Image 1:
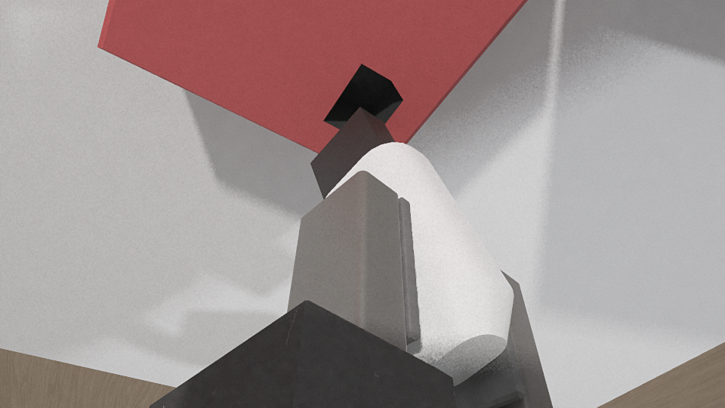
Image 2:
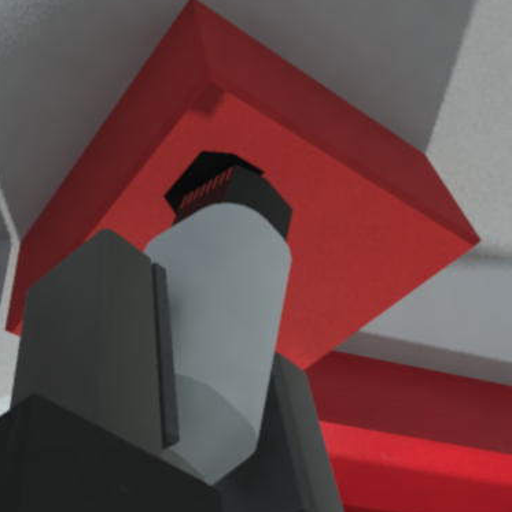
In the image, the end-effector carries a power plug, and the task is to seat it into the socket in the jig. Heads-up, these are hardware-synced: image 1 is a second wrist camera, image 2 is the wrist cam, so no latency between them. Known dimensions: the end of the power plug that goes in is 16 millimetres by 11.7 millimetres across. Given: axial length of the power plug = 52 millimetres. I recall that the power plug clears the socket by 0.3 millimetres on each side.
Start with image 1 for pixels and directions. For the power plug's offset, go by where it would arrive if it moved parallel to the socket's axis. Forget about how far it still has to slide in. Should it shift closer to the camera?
Yes
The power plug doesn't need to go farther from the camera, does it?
No, it doesn't.
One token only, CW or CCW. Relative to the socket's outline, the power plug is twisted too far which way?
CW
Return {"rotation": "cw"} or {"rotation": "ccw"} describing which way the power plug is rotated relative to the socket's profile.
{"rotation": "cw"}
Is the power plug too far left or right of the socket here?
left
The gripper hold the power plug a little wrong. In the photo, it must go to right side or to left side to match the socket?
Right side
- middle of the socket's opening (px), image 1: (365, 106)
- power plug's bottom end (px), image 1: (354, 147)
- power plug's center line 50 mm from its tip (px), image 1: (456, 354)
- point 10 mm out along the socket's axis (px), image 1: (365, 132)
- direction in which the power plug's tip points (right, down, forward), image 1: [-0.30, -0.66, 0.69]
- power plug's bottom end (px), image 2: (231, 205)
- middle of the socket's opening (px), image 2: (209, 188)
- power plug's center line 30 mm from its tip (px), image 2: (189, 333)
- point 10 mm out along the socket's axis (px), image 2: (215, 223)
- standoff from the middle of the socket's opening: 10 mm
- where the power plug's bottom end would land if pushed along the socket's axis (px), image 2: (224, 171)
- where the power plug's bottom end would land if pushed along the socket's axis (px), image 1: (355, 120)
